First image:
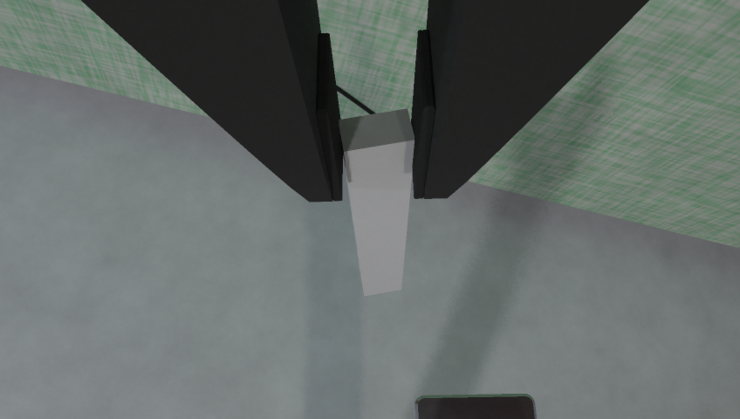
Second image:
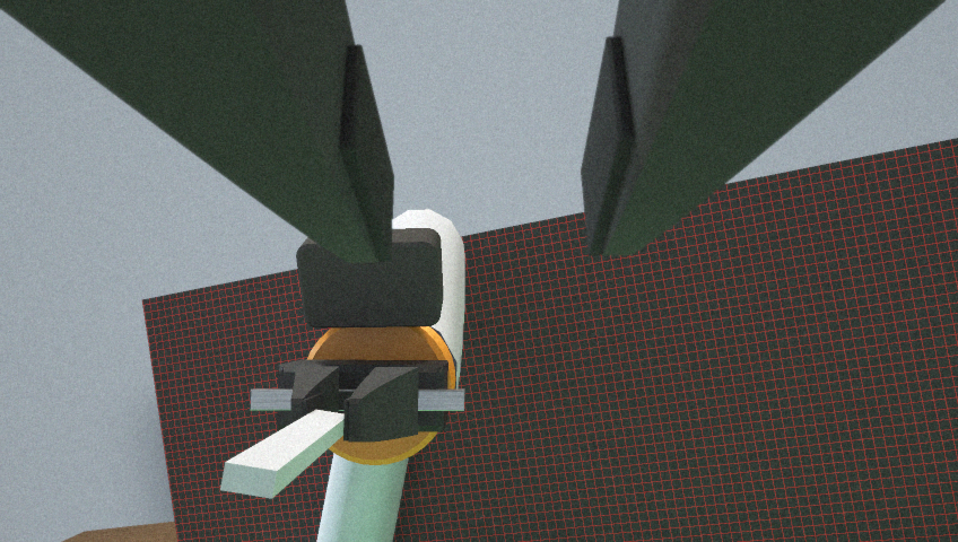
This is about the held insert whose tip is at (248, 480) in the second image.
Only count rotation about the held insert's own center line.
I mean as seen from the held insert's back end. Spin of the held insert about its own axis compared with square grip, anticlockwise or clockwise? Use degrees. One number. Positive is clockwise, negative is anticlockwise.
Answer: -9
